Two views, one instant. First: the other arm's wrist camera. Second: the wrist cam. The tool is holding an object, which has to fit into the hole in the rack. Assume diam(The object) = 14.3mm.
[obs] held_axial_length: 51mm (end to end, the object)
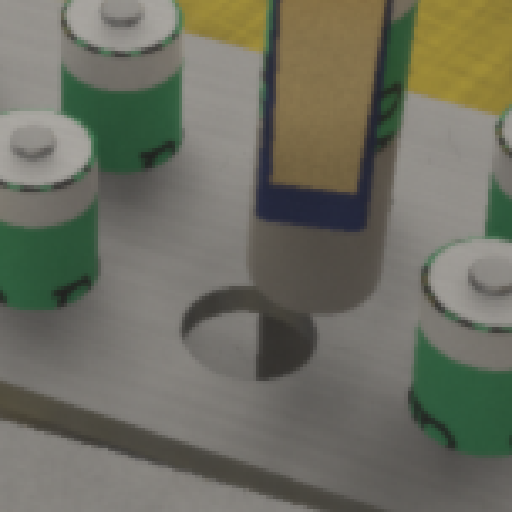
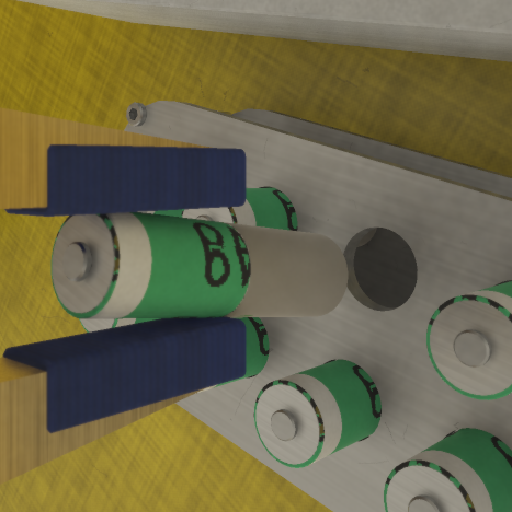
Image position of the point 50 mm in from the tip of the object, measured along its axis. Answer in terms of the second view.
(81, 261)
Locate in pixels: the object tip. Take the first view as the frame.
(313, 265)
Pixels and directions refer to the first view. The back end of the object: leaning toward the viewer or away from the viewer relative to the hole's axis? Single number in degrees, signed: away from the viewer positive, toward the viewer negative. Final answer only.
-7
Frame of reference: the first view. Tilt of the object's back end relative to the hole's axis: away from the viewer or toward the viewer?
toward
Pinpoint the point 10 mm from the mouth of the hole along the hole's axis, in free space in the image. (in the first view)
(251, 266)
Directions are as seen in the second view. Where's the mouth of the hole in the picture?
(378, 268)
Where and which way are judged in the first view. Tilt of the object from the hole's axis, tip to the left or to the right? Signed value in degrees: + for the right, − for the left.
-2
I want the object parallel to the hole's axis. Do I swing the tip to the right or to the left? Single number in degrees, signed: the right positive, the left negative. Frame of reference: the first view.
+2
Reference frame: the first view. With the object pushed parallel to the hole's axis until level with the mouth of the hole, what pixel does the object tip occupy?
(308, 335)
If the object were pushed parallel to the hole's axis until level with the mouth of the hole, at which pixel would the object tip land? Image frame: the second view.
(346, 269)
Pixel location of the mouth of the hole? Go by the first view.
(248, 332)
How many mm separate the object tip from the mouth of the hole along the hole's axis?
10.6 mm
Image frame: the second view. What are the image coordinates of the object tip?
(313, 274)
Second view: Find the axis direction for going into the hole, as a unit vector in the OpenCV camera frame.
[0.69, 0.01, 0.72]
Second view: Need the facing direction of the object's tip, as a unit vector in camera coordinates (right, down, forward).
[0.71, 0.13, 0.69]
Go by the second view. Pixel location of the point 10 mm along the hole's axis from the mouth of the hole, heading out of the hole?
(348, 274)
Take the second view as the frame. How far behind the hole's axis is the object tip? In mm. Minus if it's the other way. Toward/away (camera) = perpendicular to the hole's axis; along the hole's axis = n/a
+6.4
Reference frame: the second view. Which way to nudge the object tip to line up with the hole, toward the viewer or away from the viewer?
toward
